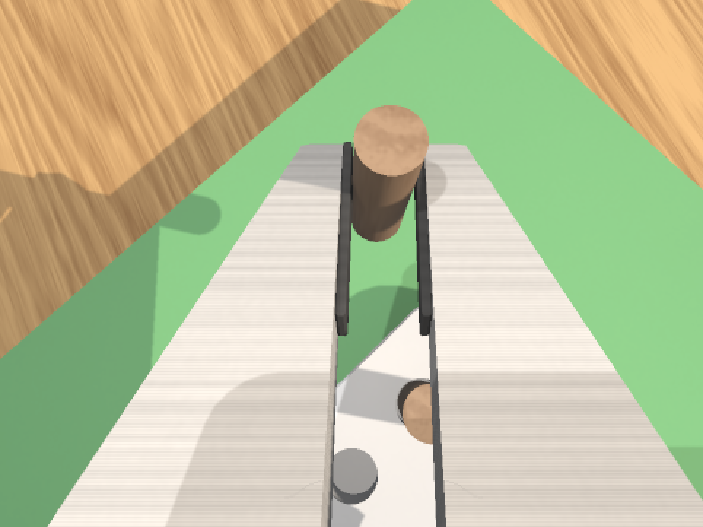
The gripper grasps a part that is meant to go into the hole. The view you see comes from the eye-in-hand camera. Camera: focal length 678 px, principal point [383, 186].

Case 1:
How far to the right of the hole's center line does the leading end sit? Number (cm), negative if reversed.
0.35
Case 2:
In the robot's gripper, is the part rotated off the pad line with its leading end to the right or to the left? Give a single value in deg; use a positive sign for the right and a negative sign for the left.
-3
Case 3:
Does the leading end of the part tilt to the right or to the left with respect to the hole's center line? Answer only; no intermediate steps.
Left
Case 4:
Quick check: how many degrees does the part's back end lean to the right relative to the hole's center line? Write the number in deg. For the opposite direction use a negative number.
3
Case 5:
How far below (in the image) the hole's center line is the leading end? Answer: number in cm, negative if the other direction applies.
-3.32
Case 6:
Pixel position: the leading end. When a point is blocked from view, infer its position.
[376, 217]
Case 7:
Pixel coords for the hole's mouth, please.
[351, 475]
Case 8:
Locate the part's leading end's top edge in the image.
[376, 192]
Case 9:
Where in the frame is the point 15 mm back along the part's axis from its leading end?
[382, 185]
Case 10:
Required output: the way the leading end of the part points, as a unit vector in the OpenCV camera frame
[-0.05, 0.27, 0.96]
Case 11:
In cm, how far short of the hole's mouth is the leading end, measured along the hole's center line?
Hard to tell when looking along the axis: about 1.30 to 2.50 cm. A side view would help.
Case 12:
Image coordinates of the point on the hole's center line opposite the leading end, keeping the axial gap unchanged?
[345, 497]
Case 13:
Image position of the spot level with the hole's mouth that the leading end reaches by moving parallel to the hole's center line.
[377, 241]
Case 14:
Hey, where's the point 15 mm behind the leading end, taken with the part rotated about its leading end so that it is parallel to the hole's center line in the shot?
[374, 186]
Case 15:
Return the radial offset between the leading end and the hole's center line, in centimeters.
3.34
